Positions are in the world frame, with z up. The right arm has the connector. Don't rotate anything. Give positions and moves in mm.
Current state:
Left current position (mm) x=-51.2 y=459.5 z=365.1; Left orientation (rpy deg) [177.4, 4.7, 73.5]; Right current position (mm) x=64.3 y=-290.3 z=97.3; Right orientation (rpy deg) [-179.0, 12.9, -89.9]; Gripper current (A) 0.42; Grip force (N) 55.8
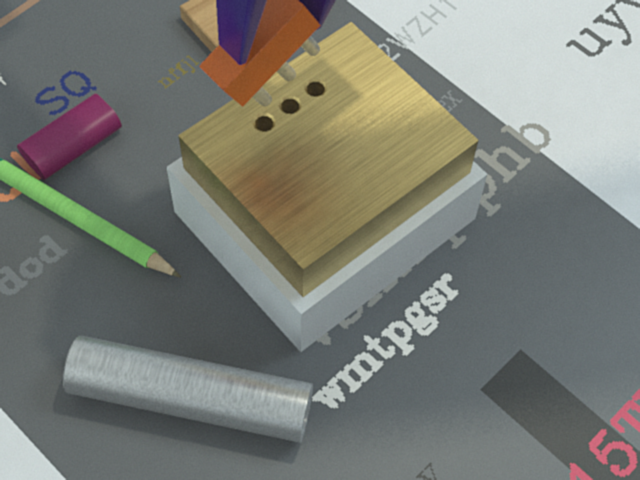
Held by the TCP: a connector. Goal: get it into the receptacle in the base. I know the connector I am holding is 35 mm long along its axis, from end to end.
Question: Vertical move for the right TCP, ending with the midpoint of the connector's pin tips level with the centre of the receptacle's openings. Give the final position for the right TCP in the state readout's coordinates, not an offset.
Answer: x=64.3 y=-290.3 z=79.8
